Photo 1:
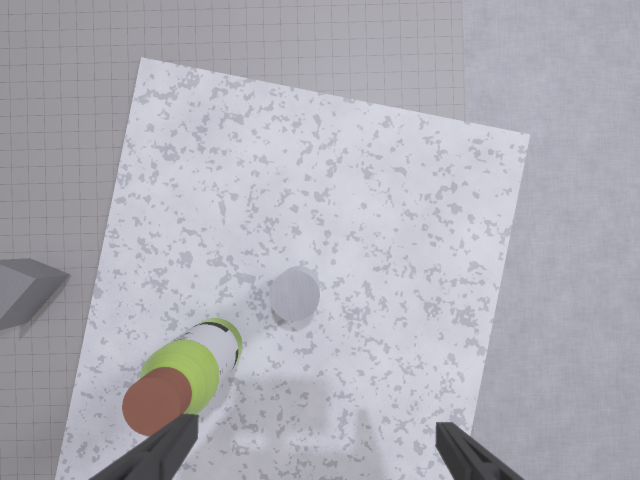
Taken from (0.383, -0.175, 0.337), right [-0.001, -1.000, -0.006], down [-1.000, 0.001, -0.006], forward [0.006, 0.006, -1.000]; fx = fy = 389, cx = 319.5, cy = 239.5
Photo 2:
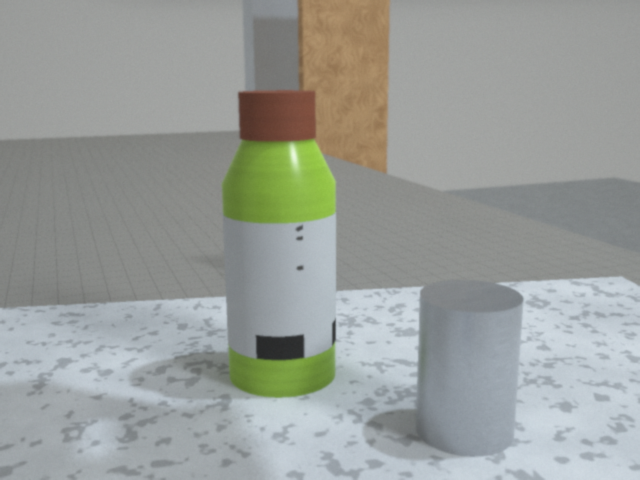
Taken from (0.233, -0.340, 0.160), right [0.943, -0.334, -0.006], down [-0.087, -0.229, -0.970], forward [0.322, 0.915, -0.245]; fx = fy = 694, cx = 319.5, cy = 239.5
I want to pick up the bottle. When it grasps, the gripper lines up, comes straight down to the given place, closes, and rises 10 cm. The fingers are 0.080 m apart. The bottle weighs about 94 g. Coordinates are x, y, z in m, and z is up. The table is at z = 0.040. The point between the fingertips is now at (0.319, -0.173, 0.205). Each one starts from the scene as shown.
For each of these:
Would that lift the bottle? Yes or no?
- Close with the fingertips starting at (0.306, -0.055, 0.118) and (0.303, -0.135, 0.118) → Yes
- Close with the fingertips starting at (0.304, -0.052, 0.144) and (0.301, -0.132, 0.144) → Yes
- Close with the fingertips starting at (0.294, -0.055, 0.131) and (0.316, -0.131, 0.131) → Yes
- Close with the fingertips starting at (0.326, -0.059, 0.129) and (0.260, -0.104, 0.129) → No
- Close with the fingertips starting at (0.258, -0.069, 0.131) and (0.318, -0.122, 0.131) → No
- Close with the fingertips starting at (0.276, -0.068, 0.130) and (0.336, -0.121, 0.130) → Yes
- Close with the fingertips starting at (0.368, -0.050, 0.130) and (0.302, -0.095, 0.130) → No
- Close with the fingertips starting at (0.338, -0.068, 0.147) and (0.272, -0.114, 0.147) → Yes
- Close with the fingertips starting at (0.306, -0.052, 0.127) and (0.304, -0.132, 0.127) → Yes
